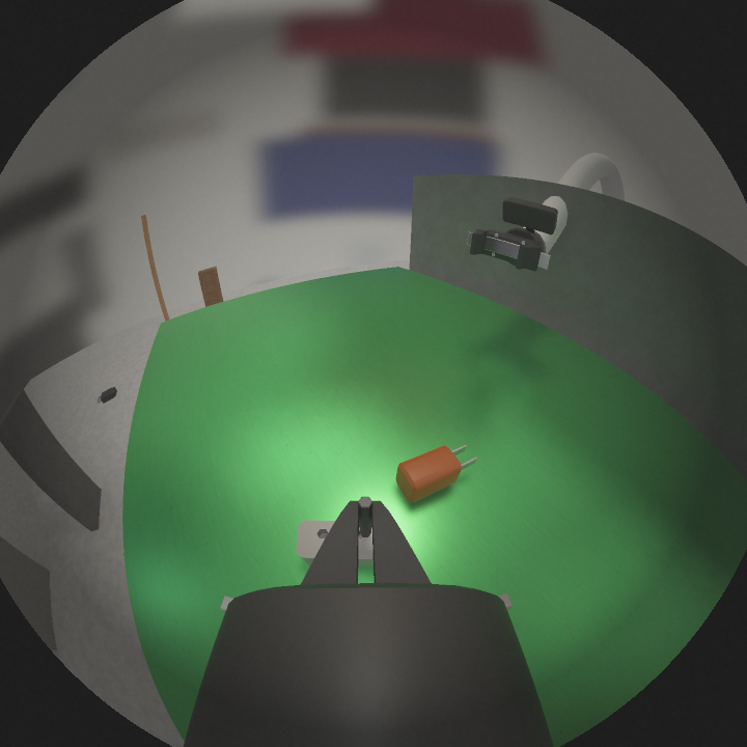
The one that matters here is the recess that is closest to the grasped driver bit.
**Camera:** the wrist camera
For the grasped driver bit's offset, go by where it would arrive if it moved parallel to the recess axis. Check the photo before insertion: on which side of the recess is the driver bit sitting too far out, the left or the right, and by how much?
The right, 1 mm
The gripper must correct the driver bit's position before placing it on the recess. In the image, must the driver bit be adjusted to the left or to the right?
To the left
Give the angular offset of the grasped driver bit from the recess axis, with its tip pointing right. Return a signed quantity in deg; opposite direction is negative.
0
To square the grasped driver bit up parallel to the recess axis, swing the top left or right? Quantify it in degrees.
0°
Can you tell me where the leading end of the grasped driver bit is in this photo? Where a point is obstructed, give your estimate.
[365, 533]
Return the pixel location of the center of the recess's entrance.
[363, 534]
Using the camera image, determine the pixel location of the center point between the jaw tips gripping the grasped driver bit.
[365, 509]
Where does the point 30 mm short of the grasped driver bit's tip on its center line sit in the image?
[365, 511]
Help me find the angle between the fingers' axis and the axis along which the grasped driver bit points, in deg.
70°
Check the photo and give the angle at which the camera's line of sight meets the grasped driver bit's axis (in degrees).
19°
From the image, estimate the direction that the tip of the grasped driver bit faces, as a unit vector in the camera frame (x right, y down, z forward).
[0.00, 0.81, 0.59]
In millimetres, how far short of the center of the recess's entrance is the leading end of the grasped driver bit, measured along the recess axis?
2 mm
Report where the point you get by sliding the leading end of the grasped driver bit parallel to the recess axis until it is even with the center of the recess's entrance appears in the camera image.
[365, 534]
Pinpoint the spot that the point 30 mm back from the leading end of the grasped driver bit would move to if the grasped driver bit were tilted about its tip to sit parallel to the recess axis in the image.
[365, 511]
